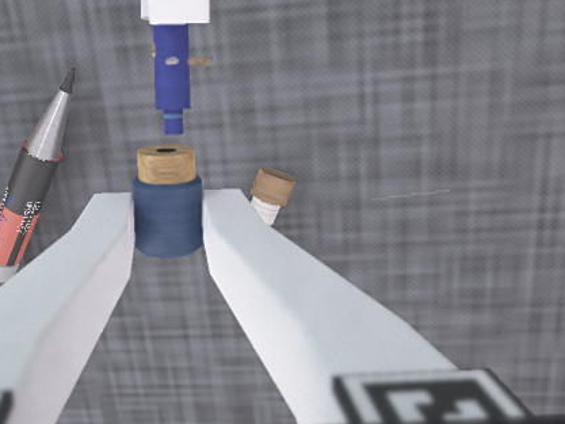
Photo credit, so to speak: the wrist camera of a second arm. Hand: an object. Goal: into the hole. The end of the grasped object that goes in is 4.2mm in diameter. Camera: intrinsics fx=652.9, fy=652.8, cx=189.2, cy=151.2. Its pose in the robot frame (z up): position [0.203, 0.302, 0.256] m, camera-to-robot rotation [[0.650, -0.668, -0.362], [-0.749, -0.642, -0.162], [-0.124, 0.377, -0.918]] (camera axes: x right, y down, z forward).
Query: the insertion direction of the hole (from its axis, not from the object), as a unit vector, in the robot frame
[-0.71, -0.68, 0.17]
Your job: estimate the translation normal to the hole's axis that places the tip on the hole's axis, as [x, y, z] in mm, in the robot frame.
[-3.7, 1.4, -10.0]
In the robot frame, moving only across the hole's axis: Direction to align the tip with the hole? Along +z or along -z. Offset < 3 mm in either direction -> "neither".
-z
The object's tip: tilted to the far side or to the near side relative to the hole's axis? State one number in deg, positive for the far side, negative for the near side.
-7
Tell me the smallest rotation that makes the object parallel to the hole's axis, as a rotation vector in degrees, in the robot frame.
[5, -5, -1]
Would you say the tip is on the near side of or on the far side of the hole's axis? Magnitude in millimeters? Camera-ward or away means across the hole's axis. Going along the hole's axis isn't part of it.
Near side, 10.6 mm
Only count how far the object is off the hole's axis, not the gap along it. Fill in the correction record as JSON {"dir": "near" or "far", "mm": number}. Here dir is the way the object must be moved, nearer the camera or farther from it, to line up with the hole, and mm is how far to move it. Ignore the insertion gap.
{"dir": "far", "mm": 10.6}
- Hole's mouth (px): [166, 150]
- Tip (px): [173, 134]
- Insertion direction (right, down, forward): [0.02, 0.98, 0.21]
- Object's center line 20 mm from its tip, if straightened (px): [171, 41]
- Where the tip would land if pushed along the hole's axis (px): [174, 160]
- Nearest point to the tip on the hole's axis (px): [165, 126]
